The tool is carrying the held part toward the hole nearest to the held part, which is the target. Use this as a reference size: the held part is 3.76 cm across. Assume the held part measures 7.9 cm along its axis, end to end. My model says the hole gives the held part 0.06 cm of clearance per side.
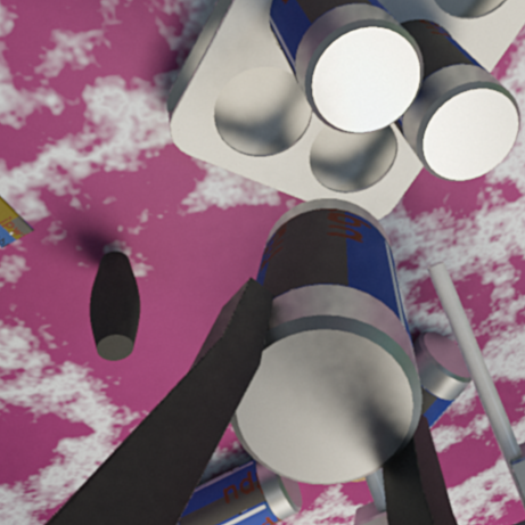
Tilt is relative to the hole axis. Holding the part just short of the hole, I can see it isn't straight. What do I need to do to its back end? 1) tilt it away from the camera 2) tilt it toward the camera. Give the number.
1
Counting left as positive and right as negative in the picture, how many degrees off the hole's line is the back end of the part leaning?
8°
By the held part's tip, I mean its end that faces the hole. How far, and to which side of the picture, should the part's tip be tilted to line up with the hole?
8° to the left
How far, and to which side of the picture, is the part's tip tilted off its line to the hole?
8° to the right
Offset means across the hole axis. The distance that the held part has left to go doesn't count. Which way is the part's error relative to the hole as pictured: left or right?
Right
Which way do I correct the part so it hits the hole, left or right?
left
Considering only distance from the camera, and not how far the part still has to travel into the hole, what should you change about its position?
Move it closer to the camera
